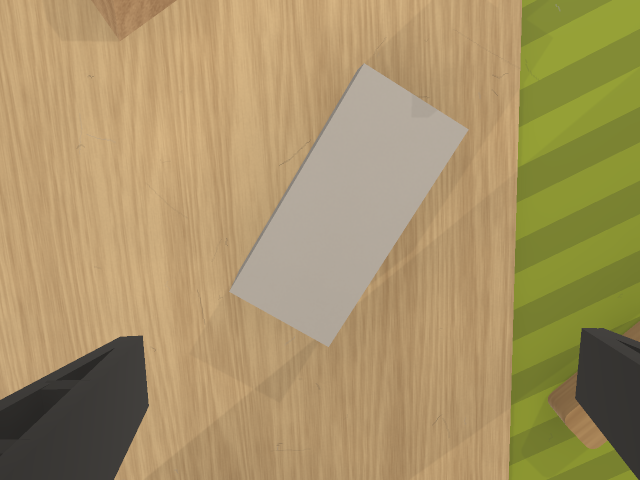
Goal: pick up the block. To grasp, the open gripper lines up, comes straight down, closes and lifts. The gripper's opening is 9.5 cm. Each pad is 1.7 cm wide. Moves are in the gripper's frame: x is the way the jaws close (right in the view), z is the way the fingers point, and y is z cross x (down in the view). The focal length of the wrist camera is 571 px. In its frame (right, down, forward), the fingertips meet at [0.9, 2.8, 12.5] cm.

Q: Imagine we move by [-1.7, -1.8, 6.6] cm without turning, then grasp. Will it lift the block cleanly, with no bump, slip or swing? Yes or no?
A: Yes
